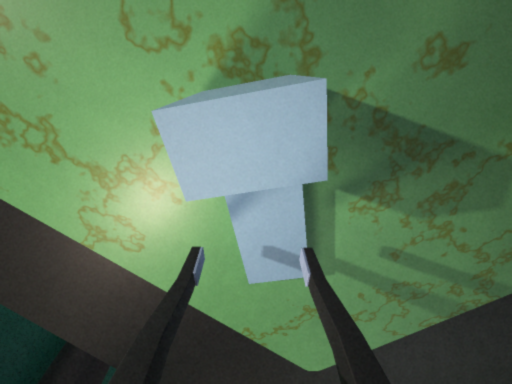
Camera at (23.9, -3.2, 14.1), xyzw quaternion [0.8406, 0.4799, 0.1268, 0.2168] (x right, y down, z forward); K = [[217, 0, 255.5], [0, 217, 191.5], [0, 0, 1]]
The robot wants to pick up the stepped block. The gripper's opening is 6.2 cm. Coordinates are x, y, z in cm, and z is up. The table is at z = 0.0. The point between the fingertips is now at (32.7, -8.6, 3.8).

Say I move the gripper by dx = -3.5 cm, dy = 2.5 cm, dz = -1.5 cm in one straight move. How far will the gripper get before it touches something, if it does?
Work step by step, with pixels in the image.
Path of the gripper's tip: (252, 253) to (257, 183)
Height above the table: 3.8 cm to 2.2 cm
Nothing is in the way.
Answer: All the way
